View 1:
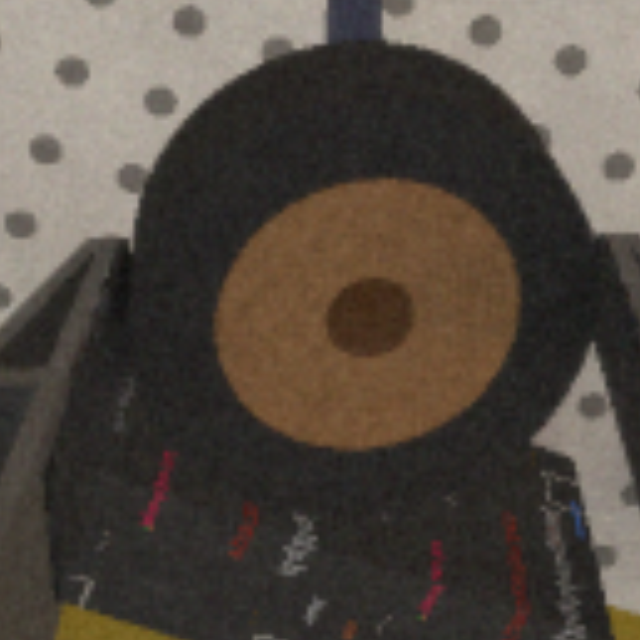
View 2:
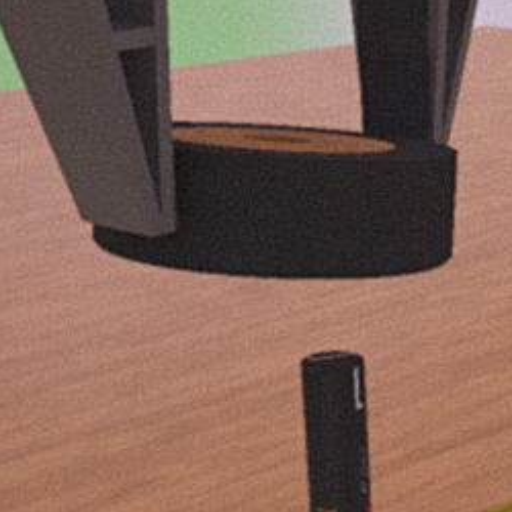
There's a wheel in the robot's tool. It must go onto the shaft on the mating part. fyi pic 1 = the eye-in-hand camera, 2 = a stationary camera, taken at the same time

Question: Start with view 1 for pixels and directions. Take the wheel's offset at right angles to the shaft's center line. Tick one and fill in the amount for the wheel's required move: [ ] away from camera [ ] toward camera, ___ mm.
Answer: Away from camera, 9 mm

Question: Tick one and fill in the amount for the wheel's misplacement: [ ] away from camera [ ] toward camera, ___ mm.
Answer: Toward camera, 9 mm
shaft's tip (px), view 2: (332, 361)

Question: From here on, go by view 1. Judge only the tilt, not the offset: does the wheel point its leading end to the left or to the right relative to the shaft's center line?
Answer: left

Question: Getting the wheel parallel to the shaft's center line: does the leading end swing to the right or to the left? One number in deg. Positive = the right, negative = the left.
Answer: 8
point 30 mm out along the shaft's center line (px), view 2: (321, 146)
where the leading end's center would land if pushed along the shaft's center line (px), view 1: (351, 168)
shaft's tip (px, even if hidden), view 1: (352, 233)
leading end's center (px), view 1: (350, 236)
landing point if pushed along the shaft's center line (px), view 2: (283, 348)
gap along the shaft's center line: 15 mm
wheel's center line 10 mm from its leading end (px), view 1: (363, 288)
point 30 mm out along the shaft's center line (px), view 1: (350, 400)

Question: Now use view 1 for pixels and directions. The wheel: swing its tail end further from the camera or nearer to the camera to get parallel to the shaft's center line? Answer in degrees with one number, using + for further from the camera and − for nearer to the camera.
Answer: 1
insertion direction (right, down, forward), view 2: [-0.01, 0.92, 0.40]
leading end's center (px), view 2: (276, 249)

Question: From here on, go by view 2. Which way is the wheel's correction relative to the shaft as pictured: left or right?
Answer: Right

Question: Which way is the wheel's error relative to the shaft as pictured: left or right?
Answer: Left

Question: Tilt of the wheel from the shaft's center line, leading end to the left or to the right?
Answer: left

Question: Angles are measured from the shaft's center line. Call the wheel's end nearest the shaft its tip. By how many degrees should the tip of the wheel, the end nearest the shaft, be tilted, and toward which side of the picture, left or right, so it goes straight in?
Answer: 5° to the right
